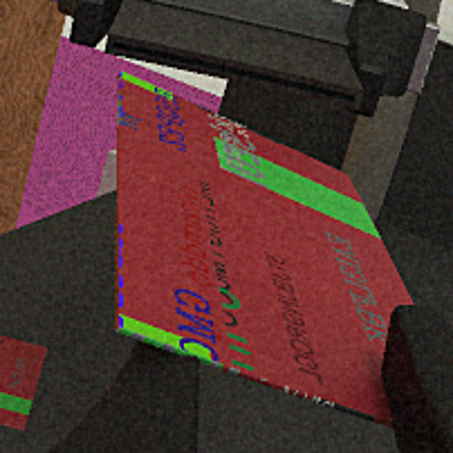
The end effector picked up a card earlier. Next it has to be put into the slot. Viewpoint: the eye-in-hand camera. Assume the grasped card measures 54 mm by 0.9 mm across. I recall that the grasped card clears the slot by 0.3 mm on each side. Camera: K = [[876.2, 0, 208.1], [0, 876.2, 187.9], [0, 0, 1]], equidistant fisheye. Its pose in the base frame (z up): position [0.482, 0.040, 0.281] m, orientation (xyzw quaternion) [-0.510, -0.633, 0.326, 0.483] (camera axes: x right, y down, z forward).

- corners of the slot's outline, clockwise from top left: (117, 42), (351, 94), (349, 100), (116, 48)
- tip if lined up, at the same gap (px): (236, 92)
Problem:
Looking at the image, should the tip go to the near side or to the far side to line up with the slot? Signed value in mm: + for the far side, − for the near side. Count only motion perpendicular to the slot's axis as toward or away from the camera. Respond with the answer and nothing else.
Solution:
-7.1
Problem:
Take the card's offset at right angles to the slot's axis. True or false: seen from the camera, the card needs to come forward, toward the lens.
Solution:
True
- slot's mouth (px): (235, 71)
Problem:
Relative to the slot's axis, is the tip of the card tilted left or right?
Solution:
left
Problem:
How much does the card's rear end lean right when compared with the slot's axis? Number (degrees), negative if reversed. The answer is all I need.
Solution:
+6
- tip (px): (237, 125)
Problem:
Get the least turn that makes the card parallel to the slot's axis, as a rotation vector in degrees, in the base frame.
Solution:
[-1, 0, -6]
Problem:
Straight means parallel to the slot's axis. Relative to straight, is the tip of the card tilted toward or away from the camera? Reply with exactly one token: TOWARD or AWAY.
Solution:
TOWARD
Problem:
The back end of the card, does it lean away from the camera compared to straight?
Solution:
Yes
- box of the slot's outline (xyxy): [116, 42, 351, 100]
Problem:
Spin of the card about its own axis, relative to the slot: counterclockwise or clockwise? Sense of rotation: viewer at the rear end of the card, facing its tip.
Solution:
clockwise
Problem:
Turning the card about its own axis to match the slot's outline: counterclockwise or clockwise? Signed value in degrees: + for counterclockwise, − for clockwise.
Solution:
+15
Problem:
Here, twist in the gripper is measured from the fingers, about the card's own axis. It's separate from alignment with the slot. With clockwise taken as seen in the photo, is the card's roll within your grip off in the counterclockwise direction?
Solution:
No
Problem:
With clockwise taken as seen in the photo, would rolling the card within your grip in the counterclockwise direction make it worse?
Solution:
No
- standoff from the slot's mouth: 14.8 mm
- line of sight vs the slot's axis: 17°
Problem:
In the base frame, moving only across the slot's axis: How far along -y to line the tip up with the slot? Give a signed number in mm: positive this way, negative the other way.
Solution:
+2.3
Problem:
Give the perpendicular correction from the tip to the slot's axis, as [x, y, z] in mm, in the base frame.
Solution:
[0.7, -2.3, 6.7]
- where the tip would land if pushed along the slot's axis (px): (236, 101)
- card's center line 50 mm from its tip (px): (275, 250)
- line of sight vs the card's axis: 24°
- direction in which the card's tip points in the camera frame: [-0.09, -0.45, 0.89]
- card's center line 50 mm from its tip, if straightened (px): (244, 241)
